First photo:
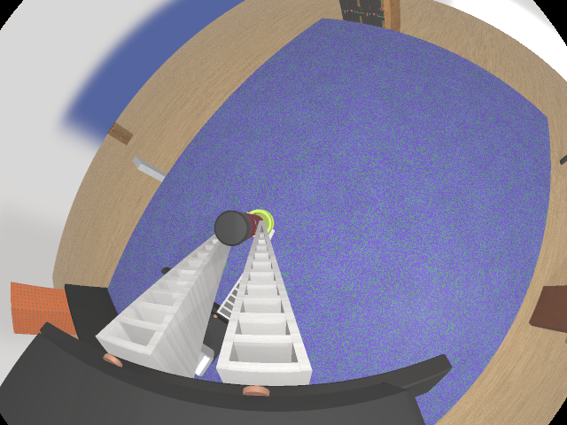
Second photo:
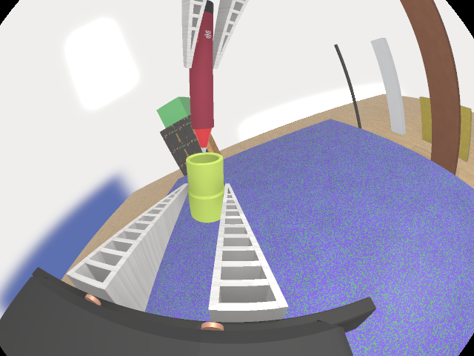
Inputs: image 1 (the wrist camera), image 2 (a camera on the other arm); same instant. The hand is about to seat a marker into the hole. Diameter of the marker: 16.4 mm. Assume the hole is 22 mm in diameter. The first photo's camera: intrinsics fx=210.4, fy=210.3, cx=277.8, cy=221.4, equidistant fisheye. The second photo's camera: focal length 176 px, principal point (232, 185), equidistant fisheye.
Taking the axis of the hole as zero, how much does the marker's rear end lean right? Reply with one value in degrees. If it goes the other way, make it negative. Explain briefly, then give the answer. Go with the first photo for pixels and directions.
Leading end at (257, 223)
50 mm back along its center line: (250, 224)
If it were straight, that would be at (250, 224)
The difference has a component of 0.0 px right
At about 1.3 px/mm, that's 0.0 / 1.3 = 0.0 mm
Its rear end leans asin(0.0 / 50) = 0° that way
So: 0

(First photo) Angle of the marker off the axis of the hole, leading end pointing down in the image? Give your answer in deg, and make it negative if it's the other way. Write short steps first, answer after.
Leading end at (257, 223)
50 mm back along its center line: (250, 224)
If it were straight, that would be at (250, 224)
The difference has a component of 0.0 px down in the image
At about 1.31 px/mm, that's 0.0 / 1.31 = 0.0 mm
Its rear end leans asin(0.0 / 50) = 0° that way
So: 0

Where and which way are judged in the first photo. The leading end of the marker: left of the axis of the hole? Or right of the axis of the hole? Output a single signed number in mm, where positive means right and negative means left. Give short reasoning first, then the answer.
Leading end at (257, 223), hole at (257, 223)
Gap along the axis ≈ 3.6 mm
Pushed straight in, it lands at (257, 223)
Its miss has a component of 0.0 px left
Scale that way ≈ 0.98 px/mm
Offset = 0.0 / 0.98 = 0.0 mm
So: 0.0
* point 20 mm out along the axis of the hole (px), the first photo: (255, 223)
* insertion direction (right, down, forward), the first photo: [0.00, -0.01, 1.00]
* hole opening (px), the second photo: (204, 157)
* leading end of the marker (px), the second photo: (204, 153)
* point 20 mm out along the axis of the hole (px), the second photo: (202, 131)
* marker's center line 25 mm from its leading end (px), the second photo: (202, 120)
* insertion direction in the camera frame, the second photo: [0.00, 0.88, 0.47]
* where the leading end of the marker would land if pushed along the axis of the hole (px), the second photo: (204, 157)
